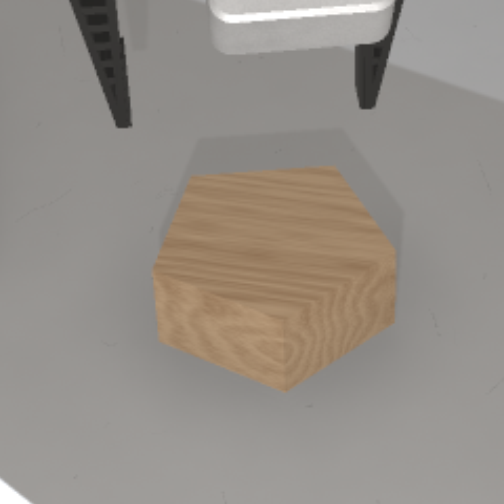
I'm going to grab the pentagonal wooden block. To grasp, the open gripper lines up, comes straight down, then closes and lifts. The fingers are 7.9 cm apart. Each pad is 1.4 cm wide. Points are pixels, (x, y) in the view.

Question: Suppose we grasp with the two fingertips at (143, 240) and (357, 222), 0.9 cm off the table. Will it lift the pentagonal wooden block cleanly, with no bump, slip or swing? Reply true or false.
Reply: true
